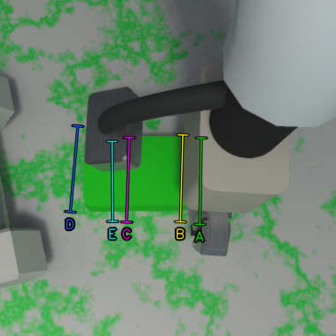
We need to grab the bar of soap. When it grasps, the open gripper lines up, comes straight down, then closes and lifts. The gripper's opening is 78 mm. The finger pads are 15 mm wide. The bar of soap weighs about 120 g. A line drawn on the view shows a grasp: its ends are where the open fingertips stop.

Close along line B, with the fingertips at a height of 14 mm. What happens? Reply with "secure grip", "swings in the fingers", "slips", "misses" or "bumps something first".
secure grip
